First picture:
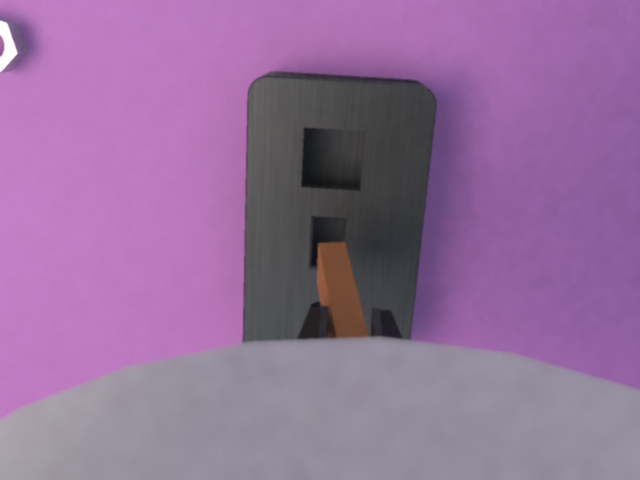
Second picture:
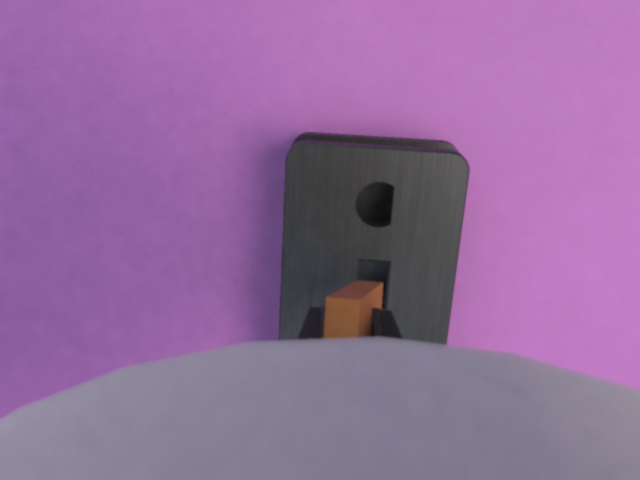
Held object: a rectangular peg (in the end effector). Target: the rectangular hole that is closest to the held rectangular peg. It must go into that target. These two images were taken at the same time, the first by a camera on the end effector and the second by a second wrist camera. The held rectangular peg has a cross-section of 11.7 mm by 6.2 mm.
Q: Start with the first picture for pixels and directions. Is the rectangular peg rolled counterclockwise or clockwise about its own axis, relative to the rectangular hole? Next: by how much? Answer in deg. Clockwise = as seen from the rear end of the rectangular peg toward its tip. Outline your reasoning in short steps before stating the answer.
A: Across its tip, its midline runs from [317, 263] to [343, 261]
Matched to the rectangular hole, that would run from [317, 262] to [343, 262]
So it's rolled about 2° counterclockwise
So: Counterclockwise, 2 degrees

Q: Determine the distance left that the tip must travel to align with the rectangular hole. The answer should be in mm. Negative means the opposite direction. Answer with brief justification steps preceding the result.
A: Tip at [330, 262], rectangular hole at [327, 244]
Gap along the axis ≈ 13.0 mm
Pushed straight in, it lands at [331, 245]
Its miss has a component of 4.9 px right
Scale that way ≈ 3.87 px/mm
Offset = 4.9 / 3.87 = 1.3 mm
So: 1.3

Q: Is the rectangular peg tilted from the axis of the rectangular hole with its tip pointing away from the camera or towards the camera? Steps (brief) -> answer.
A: Tip at [330, 262]
20 mm back along its center line: [342, 319]
If it were straight, that would be at [327, 295]
The difference has a component of 24.8 px away from the camera
At about 4.33 px/mm, that's 24.8 / 4.33 = 5.7 mm
Its rear end leans asin(5.7 / 20) = 17° that way, so its tip points towards the camera
So: Towards

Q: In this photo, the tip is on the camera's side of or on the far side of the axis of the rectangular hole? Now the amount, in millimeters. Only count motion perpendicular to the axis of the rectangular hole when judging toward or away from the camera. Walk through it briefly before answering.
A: The first picture: tip at [330, 262], rectangular hole at [327, 244]
The second picture: tip at [368, 305], rectangular hole at [372, 285]
Let g be the gap along the axis, d the offset away from the first picture's camera, and s the offset to the right in the first picture
s ≈ 1.3 mm
In the first picture it looks 4.3 mm out along the axis: 0.32 g + 0.95 d - 0.01 s = 4.3
In the second picture it looks 4.7 mm out along the axis: 0.39 g - 0.91 d - 0.17 s = 4.7
Solving: g = 13.0 mm, d = 0.2 mm
So: Far side, 0.2 mm

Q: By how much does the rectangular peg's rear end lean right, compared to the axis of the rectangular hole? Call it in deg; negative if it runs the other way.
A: 10
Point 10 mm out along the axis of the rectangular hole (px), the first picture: [325, 257]
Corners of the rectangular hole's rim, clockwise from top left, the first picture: [313, 218], [344, 220], [340, 269], [310, 267]
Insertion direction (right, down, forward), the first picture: [0.04, -0.31, 0.95]
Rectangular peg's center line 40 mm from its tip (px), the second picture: [341, 330]
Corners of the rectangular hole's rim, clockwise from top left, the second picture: [359, 261], [389, 263], [384, 310], [355, 308]
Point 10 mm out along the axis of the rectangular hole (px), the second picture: [373, 301]
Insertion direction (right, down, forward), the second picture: [0.04, -0.32, 0.95]
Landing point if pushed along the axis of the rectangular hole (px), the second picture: [367, 284]
